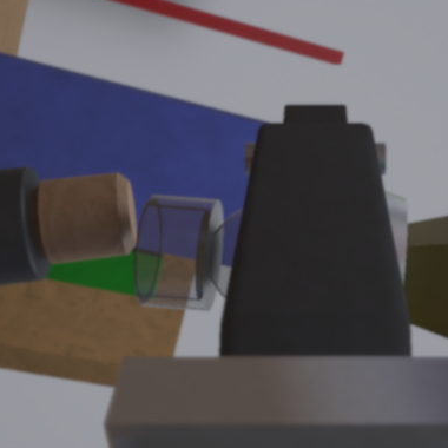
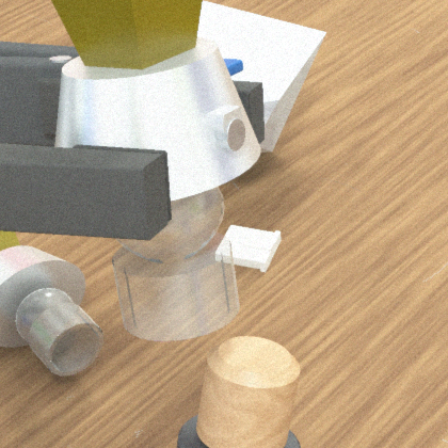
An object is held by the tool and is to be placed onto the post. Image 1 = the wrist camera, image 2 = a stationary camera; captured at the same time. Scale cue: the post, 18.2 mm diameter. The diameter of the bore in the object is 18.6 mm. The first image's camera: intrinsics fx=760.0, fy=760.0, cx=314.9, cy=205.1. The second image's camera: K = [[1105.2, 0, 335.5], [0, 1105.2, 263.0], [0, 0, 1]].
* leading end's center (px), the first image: x=148, y=249
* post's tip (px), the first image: x=132, y=212
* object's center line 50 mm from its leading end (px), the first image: x=394, y=270
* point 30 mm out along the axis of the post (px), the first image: x=267, y=197
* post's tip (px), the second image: x=255, y=354
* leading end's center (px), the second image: x=181, y=314
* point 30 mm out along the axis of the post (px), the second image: x=279, y=210
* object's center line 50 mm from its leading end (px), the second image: x=141, y=60
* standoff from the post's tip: 3.6 mm
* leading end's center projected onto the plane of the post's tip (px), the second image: x=179, y=330
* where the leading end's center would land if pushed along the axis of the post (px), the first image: x=130, y=252

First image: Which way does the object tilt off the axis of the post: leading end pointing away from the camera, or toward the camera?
away

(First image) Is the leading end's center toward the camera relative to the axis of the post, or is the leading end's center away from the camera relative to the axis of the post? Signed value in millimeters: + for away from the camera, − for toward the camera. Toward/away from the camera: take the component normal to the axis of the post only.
-13.6

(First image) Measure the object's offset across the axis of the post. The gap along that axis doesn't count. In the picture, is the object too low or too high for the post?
It's too low in the picture.

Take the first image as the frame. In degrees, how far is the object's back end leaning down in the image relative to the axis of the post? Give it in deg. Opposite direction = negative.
11

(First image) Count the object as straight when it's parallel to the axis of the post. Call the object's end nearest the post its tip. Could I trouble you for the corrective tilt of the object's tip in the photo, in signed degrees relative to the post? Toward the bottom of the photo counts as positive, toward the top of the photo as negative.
+11°
